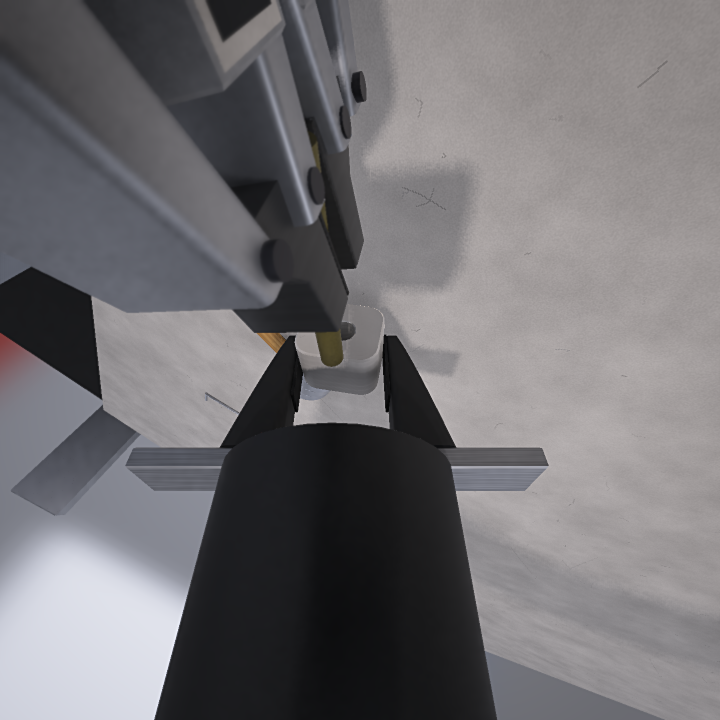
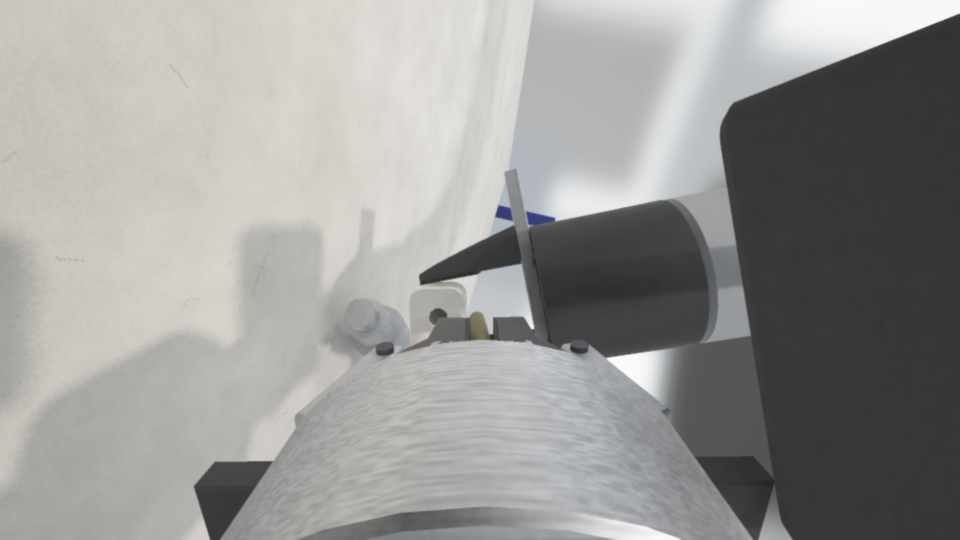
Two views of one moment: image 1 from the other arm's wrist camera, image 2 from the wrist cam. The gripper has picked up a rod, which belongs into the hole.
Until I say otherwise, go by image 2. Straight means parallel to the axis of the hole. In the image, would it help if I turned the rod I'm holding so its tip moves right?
Yes
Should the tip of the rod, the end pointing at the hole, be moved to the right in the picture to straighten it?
Yes
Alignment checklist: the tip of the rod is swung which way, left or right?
left
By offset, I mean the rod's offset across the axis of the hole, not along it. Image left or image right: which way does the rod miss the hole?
Image right
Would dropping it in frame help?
Yes
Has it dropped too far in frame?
No
